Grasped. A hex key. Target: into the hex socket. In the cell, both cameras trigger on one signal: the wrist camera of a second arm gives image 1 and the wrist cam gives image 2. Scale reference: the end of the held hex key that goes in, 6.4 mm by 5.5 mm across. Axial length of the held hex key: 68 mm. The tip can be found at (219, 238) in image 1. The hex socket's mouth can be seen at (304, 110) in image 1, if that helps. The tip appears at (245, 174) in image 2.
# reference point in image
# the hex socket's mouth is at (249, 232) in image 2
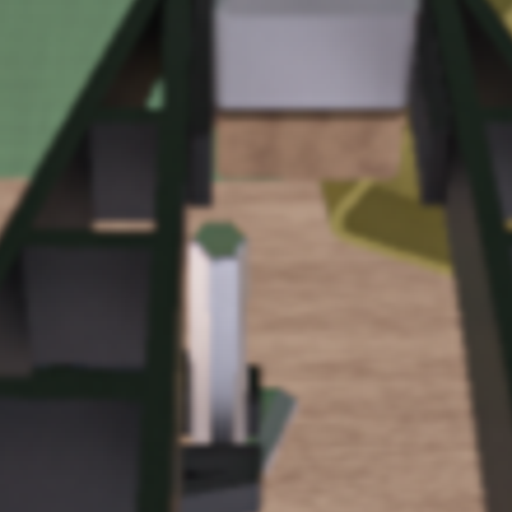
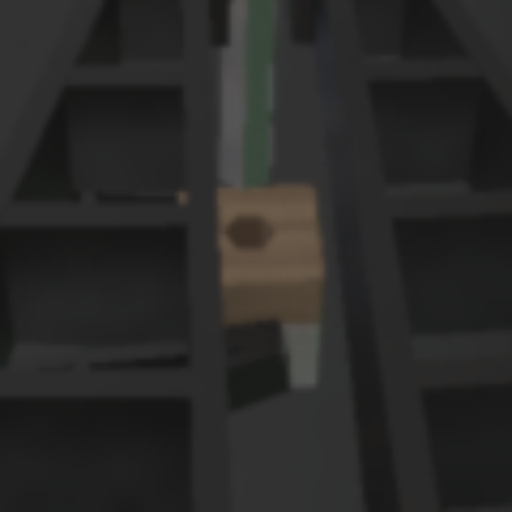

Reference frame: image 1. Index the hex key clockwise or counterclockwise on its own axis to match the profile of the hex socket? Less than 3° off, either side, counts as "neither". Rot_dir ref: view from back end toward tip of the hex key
Clockwise
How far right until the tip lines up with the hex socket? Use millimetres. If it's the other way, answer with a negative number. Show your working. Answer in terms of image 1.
Tip at (219, 238), hex socket at (304, 110)
Gap along the axis ≈ 19.0 mm
Pushed straight in, it lands at (219, 120)
Its miss has a component of 84.7 px left
Scale that way ≈ 10.23 px/mm
Offset = 84.7 / 10.23 = 8.3 mm
Answer: 8.3
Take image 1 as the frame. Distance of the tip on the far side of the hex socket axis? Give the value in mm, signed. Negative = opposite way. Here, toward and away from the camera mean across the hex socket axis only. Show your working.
Image 1: tip at (219, 238), hex socket at (304, 110)
Image 2: tip at (245, 174), hex socket at (249, 232)
Let g be the gap along the axis, d the offset away from image 1's camera, and s the offset to the right in image 1
s ≈ -8.3 mm
In image 1 it looks 14.1 mm out along the axis: 0.67 g - 0.74 d - 0.03 s = 14.1
In image 2 it looks -0.7 mm across the axis (right is positive): 1.0 d - 0.1 s = -0.7
Solving: g = 19.0 mm, d = -1.5 mm
Answer: -1.5
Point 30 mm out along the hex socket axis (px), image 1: (294, 290)
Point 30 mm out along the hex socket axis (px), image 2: (254, 57)
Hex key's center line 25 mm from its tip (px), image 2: (248, 8)
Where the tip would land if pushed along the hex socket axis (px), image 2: (242, 280)
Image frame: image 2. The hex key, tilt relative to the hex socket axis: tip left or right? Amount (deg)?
0°
